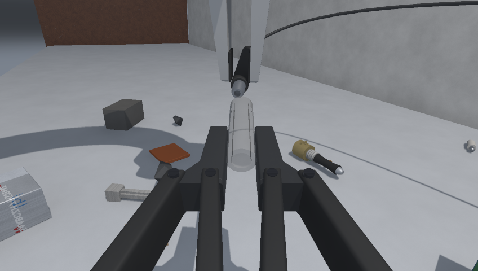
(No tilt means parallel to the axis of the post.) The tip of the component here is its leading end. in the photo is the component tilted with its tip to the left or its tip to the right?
left
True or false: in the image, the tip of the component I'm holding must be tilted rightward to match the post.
True
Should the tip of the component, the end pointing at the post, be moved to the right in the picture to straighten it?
Yes
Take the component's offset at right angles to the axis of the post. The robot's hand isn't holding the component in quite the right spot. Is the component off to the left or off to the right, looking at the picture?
It's off to the right.
